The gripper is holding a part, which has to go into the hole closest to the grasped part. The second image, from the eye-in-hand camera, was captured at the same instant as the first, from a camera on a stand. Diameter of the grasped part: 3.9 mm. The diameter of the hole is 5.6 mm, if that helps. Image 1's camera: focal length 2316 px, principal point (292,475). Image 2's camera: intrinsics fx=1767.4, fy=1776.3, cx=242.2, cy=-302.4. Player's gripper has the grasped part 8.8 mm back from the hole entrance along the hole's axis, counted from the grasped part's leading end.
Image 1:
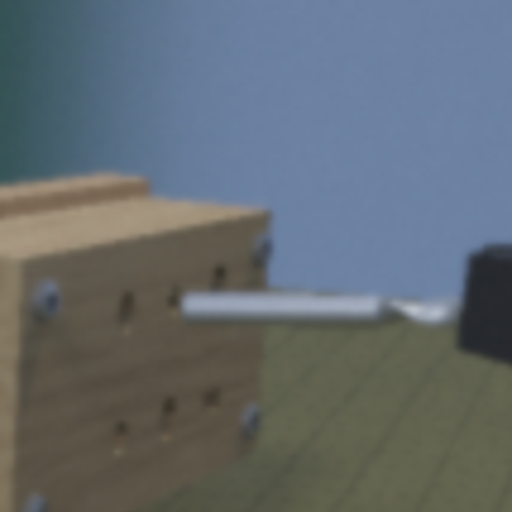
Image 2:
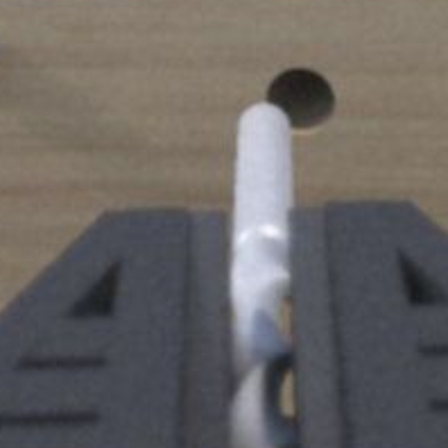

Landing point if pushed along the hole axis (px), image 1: (120,302)
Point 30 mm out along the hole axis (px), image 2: (277,283)
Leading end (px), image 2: (264,127)
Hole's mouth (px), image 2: (300,101)
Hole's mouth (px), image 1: (126,312)
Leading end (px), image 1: (185,310)
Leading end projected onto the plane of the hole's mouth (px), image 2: (271,83)
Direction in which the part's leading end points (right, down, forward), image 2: [0.01, -0.07, 1.00]
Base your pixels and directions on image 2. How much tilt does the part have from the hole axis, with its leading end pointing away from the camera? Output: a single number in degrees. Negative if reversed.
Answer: 6
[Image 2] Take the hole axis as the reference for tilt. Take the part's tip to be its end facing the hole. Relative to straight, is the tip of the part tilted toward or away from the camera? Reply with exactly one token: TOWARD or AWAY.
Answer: AWAY
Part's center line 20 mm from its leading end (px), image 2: (264,225)
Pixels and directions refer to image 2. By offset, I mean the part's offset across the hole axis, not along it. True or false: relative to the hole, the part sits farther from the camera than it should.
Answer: False
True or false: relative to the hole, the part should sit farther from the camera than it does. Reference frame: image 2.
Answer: True
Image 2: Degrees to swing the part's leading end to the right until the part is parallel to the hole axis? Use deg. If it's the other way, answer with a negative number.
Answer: 3
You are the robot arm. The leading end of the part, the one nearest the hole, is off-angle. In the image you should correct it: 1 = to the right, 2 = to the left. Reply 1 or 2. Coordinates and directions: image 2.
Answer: 1
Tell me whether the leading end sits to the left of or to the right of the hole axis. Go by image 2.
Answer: Left
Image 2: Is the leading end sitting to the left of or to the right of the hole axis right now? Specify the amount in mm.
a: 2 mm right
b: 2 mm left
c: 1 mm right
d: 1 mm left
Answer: b
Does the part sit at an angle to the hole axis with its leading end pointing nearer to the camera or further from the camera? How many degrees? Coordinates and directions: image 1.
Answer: 3 degrees nearer
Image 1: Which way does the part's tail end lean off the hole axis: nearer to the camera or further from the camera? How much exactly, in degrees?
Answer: 3 degrees further
